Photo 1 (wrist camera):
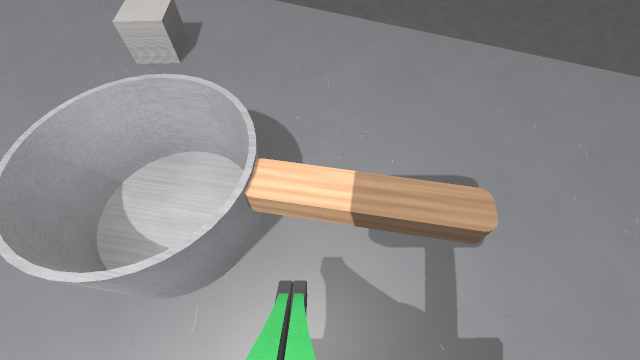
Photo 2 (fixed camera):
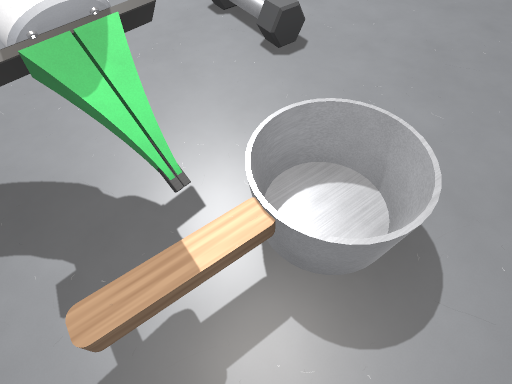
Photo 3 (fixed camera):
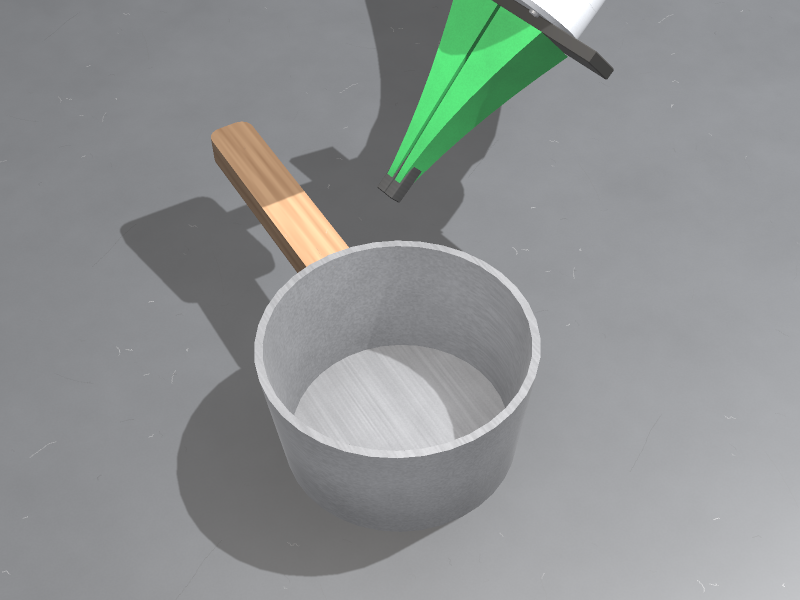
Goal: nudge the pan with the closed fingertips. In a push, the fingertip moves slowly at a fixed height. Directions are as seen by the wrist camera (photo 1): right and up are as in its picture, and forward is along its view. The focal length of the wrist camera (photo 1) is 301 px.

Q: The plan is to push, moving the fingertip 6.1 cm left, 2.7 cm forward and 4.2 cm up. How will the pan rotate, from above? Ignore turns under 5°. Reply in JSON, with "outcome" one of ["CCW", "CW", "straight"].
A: {"outcome": "straight"}

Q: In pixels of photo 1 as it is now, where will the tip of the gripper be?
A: [172, 182]

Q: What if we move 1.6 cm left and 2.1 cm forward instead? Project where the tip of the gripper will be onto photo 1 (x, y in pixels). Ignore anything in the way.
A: [262, 272]
